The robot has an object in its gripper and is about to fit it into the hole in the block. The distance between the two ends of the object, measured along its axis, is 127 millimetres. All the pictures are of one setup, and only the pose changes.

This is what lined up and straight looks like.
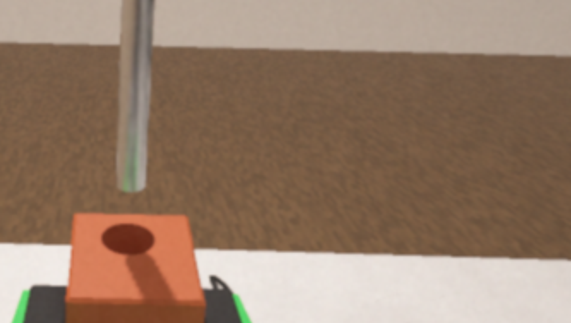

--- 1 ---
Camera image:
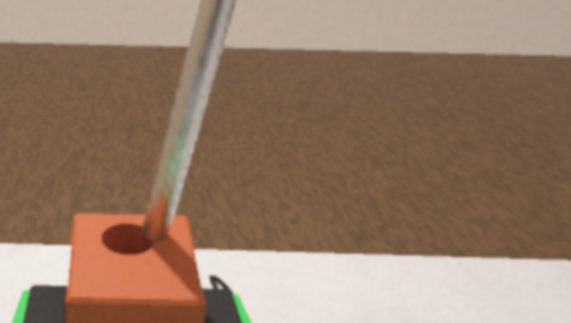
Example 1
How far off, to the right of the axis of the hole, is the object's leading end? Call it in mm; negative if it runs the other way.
5.3
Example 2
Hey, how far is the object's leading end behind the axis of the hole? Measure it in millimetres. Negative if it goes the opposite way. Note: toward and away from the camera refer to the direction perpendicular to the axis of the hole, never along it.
2.0
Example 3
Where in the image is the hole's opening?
(128, 238)
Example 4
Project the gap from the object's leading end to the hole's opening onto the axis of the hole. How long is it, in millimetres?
0.6 mm

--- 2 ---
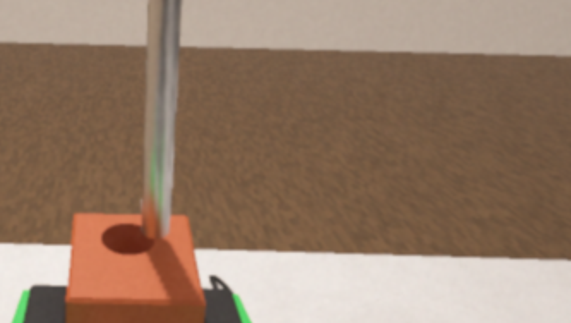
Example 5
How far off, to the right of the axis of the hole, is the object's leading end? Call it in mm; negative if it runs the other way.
5.3
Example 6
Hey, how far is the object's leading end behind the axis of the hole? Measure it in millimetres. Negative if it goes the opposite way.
-0.2
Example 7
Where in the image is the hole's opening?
(128, 238)
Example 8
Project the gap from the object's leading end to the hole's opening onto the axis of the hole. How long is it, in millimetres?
2.6 mm

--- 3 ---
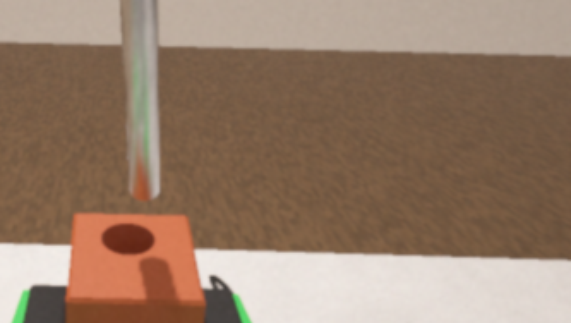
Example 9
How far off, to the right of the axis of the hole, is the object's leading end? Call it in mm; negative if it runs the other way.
2.8
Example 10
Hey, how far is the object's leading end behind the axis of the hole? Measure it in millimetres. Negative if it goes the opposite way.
-1.0
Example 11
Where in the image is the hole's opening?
(128, 238)
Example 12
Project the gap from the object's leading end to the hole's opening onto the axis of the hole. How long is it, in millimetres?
12.2 mm

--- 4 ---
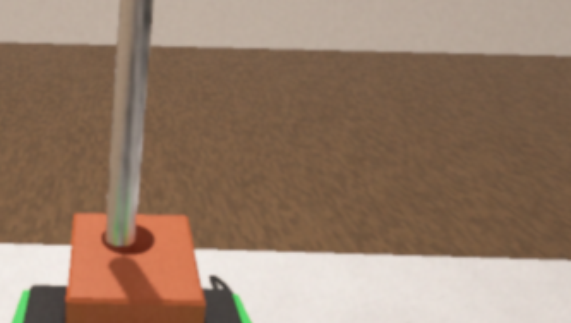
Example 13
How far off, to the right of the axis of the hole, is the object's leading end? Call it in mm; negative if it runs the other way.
-1.6
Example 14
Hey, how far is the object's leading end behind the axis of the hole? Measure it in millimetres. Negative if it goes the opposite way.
-6.2
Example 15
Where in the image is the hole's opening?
(128, 238)
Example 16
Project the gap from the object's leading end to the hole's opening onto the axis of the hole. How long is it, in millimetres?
4.5 mm

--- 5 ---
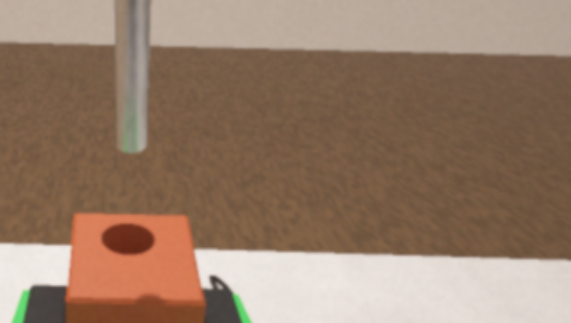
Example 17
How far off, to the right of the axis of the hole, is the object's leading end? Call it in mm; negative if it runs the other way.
-0.2
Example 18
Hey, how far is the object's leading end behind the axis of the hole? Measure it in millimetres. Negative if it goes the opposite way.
-5.2
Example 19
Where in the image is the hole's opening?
(128, 238)
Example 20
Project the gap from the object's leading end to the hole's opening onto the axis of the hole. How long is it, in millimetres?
24.1 mm
